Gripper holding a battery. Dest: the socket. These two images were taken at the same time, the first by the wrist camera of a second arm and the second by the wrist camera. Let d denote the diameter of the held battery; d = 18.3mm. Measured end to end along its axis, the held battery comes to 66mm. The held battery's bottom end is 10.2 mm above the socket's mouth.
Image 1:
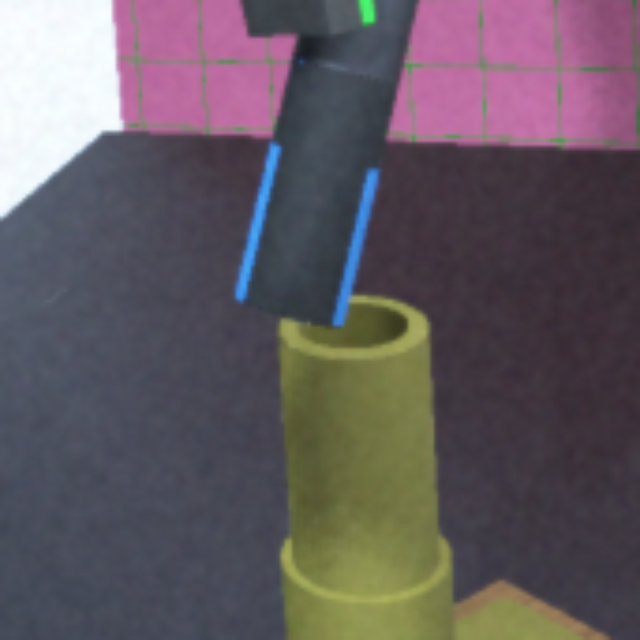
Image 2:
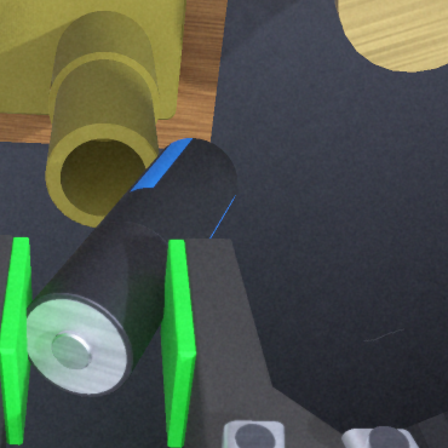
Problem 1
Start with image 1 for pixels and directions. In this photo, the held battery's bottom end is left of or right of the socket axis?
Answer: left
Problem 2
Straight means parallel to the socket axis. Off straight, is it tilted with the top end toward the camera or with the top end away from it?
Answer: Top away
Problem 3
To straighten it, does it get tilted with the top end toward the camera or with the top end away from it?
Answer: Top toward
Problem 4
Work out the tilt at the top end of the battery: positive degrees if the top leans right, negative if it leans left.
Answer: +16.7°
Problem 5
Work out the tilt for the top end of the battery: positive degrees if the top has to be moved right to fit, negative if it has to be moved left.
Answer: -16.7°
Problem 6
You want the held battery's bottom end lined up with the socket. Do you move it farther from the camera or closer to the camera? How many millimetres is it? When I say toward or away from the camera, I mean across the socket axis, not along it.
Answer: farther, 17.1 mm
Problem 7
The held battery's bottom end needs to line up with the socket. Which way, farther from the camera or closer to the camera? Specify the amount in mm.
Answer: farther, 17.1 mm
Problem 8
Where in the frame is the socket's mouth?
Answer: (352, 325)
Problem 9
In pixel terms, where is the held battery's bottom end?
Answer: (288, 311)
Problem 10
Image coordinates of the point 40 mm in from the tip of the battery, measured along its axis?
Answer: (344, 75)
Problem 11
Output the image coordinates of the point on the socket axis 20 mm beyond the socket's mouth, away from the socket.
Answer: (346, 216)
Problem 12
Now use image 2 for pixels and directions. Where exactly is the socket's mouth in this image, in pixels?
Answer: (103, 178)
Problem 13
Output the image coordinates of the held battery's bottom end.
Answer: (195, 178)
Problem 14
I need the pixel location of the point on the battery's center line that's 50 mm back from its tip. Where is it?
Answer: (110, 296)
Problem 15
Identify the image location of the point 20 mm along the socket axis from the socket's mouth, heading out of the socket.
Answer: (103, 222)
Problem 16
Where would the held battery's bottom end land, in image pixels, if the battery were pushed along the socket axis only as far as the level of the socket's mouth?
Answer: (191, 157)
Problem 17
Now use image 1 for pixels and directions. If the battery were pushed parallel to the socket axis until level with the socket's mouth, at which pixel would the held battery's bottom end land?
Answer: (292, 369)
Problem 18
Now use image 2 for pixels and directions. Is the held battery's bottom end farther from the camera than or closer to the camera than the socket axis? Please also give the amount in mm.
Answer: closer, 2.8 mm
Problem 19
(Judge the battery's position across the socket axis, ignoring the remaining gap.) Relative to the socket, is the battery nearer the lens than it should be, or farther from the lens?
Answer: Nearer
